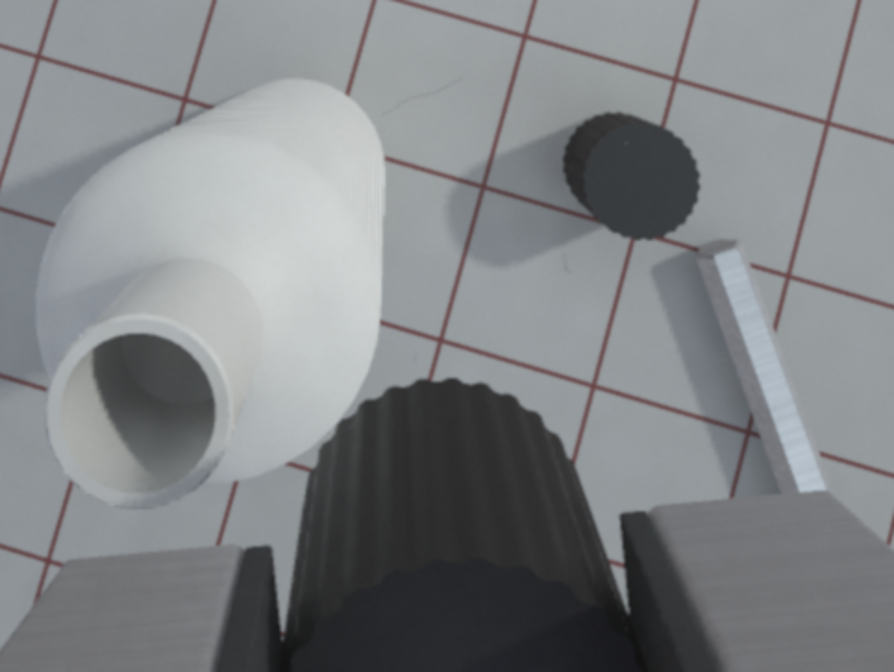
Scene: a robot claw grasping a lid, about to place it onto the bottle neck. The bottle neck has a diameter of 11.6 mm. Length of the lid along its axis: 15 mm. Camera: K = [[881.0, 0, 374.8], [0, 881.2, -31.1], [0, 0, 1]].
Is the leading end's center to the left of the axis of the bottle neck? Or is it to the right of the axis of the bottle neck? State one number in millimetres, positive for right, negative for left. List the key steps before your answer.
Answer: Leading end at (443, 515), bottle neck at (137, 412)
Gap along the axis ≈ 0.9 mm
Pushed straight on, it lands at (442, 506)
Its miss has a component of 317.9 px right
Scale that way ≈ 16.6 px/mm
Offset = 317.9 / 16.6 = 19.2 mm
=> 19.2
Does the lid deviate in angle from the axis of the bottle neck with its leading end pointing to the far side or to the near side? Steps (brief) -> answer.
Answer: If it were straight, the lid would be seen about 29° from end-on
It's seen about 34° from end-on
Its back end leans 34 - 29 = 5° to the far side, so its leading end points to the near side
=> near side
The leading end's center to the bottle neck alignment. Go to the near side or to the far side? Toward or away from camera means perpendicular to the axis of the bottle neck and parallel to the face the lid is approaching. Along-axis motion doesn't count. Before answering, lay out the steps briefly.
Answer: Leading end at (443, 515), bottle neck at (137, 412)
Gap along the axis ≈ 0.9 mm
Pushed straight on, it lands at (442, 506)
Its miss has a component of 18.4 px to the far side
Scale that way ≈ 17.07 px/mm
Offset = 18.4 / 17.07 = 1.1 mm
=> near side
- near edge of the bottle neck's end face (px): (160, 318)
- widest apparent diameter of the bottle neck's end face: 196 px
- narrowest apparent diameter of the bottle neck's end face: 189 px
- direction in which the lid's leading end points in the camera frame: [0.01, -0.04, 1.00]
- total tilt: 5°
